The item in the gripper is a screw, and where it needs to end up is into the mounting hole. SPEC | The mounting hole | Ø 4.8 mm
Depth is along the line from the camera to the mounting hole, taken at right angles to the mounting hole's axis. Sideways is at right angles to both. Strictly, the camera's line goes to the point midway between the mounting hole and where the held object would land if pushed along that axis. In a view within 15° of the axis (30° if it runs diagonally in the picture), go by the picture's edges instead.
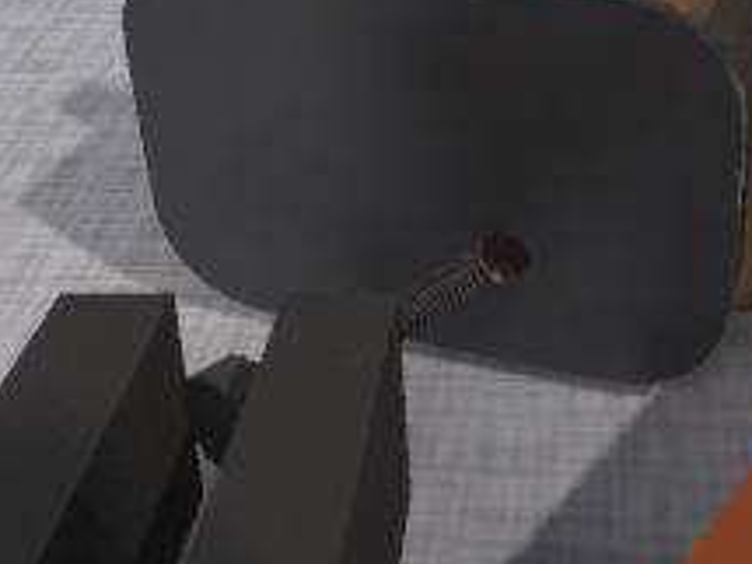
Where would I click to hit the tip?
(475, 270)

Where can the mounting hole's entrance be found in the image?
(503, 258)

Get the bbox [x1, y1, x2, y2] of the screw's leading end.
[460, 252, 490, 289]

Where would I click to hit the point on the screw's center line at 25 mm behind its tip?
(267, 400)

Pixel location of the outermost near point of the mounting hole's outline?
(514, 241)

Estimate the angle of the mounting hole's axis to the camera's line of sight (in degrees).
39°

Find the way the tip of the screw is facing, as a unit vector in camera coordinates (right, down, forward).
[0.64, -0.40, 0.66]

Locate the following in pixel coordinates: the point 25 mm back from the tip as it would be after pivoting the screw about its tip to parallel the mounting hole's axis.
(363, 443)

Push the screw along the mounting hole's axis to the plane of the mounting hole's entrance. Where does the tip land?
(484, 257)

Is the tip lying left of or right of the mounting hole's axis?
left

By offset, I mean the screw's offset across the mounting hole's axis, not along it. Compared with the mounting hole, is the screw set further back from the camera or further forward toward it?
Further back

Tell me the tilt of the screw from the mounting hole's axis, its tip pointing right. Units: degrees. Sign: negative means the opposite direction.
20

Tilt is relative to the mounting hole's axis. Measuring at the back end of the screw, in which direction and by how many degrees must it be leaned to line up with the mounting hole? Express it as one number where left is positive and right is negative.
-20°

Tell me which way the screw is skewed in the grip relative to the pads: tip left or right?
right

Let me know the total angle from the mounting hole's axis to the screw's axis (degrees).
22°
